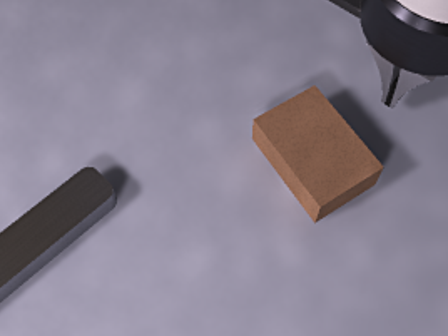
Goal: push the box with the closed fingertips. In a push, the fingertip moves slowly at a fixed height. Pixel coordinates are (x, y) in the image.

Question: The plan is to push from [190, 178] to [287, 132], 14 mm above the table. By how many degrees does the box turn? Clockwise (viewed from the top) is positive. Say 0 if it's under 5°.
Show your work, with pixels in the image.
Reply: In the image, it goes mostly right.
The center of mass is at [314, 152].
The push's line passes above the center of mass.
Pushing right, above the center of mass, turns it clockwise.
Answer: 29
